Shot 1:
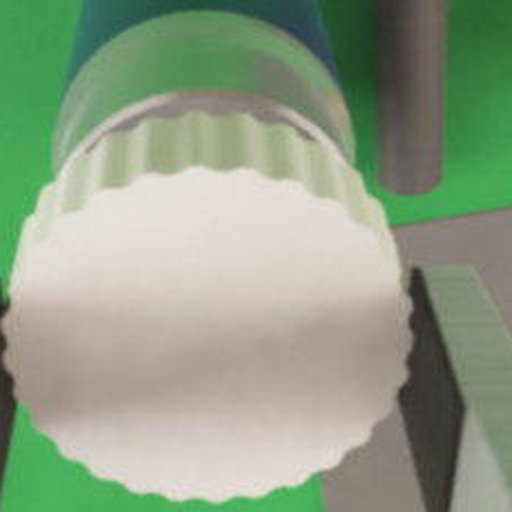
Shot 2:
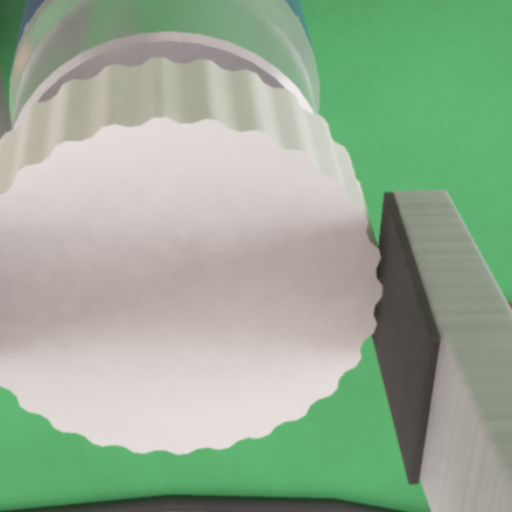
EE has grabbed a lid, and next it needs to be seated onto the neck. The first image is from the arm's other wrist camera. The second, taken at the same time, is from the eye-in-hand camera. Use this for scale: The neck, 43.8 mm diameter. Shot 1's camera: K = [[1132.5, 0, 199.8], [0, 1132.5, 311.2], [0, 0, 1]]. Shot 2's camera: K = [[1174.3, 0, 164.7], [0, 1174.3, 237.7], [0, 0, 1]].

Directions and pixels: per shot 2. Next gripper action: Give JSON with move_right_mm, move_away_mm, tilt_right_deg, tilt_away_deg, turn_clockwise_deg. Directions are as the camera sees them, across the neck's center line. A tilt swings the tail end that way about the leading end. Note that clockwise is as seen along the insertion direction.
{"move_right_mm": -0.2, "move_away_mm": 0.0, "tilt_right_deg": 0, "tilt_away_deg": 0, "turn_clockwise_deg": 0}

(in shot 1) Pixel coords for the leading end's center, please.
(206, 285)

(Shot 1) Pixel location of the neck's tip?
(206, 238)

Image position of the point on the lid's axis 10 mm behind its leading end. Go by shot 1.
(207, 330)

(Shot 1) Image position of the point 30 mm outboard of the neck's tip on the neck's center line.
(210, 370)

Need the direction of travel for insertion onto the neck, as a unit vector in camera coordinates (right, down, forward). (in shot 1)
[-0.01, -0.57, 0.82]

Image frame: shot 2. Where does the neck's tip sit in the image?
(166, 183)

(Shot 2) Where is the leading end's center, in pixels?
(169, 233)

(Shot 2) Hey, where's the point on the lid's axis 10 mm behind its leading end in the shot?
(171, 280)

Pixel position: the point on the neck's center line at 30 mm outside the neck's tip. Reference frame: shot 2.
(170, 321)

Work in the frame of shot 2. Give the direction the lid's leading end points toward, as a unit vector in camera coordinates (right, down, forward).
[-0.02, -0.57, 0.82]

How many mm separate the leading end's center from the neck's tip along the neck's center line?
12.1 mm

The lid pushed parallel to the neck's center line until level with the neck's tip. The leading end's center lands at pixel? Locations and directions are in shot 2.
(167, 183)

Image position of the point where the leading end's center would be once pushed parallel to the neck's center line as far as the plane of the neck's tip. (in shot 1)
(204, 238)
